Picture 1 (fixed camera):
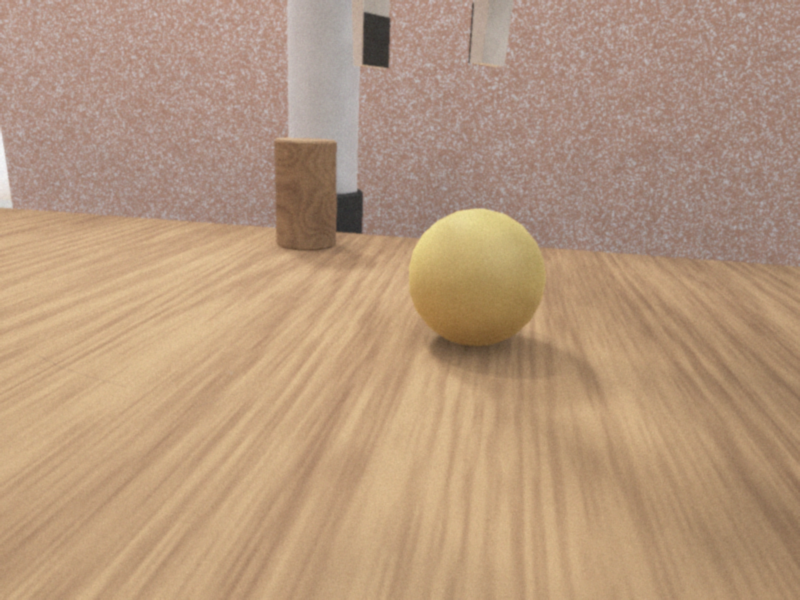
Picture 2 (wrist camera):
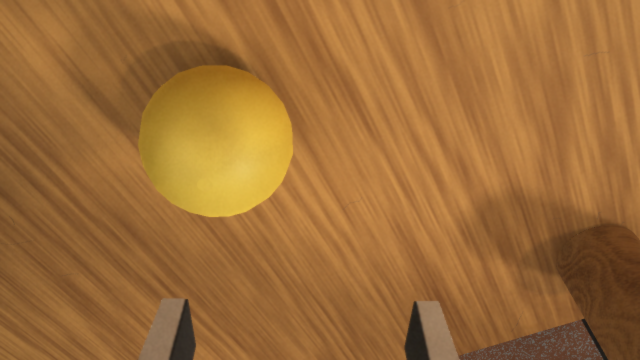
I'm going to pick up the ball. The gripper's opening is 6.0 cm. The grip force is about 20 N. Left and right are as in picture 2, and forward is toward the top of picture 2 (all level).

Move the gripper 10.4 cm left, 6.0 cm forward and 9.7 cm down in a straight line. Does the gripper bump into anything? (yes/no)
no
